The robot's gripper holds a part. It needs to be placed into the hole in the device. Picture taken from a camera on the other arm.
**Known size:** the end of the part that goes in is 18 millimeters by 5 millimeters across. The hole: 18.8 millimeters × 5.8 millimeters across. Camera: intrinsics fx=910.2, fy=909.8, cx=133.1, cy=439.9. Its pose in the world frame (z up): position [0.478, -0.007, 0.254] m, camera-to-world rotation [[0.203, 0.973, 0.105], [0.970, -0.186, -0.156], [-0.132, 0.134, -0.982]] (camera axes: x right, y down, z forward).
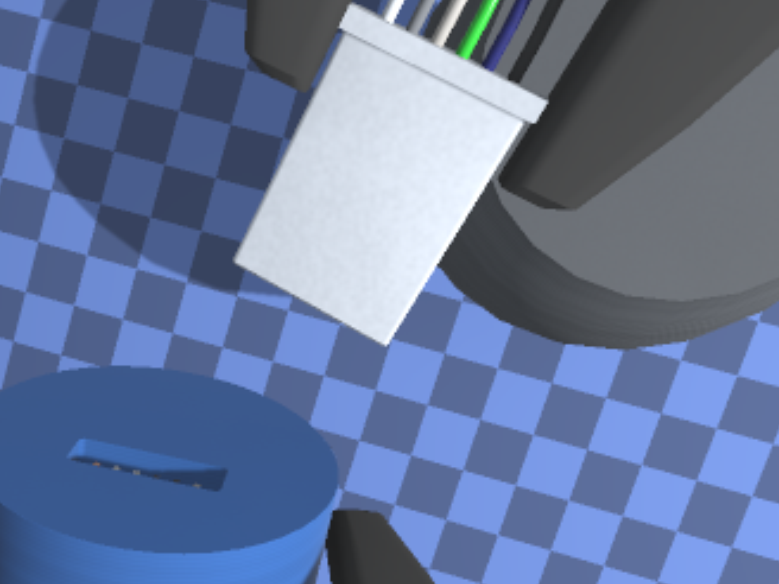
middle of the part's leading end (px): (312, 298)
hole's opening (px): (147, 463)
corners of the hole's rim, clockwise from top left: (80, 437), (228, 468), (220, 492), (65, 458)
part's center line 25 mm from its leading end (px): (442, 61)
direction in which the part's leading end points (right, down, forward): [-0.37, 0.77, 0.52]
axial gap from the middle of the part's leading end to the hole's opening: 23.5 mm
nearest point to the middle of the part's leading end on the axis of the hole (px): (168, 275)
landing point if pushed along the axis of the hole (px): (275, 489)
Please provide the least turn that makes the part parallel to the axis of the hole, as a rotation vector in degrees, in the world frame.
[5, -4, 16]
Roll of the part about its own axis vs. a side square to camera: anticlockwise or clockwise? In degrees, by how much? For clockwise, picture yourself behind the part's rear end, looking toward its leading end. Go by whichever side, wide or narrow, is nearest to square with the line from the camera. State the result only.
clockwise, 5°
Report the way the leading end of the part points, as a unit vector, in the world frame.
[0.73, -0.58, -0.36]
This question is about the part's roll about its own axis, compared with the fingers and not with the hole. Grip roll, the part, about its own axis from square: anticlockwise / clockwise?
clockwise
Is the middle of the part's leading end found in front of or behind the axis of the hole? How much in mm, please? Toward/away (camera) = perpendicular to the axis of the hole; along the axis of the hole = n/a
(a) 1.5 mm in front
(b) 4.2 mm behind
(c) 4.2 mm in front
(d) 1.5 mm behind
a
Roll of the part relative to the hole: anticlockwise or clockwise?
clockwise
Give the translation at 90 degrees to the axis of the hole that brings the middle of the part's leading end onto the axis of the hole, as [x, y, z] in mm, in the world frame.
[-5.6, -14.3, -1.0]
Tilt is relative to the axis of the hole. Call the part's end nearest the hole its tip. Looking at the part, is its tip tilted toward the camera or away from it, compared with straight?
away
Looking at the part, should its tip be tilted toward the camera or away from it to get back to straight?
toward
